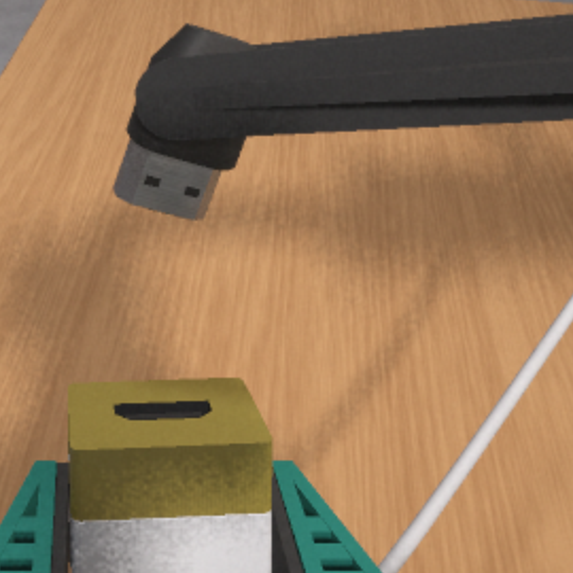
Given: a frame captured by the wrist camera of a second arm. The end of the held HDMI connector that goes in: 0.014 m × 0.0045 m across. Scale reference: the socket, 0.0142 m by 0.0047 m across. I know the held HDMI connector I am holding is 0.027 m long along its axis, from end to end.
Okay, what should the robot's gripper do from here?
Tilt the held HDMI connector's tail end 19° left and 4° farther from the camera, pivoting on its tip. Turn it 6° clockwise, as seen from its tail end. Move the held HDMI connector 4 mm closer to the camera. Then push it straight in.
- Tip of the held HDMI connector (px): (159, 207)
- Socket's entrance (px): (163, 410)
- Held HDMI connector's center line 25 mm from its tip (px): (216, 47)
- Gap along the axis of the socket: 29 mm
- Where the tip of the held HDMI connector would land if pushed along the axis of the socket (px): (159, 397)
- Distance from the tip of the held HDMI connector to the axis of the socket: 4 mm
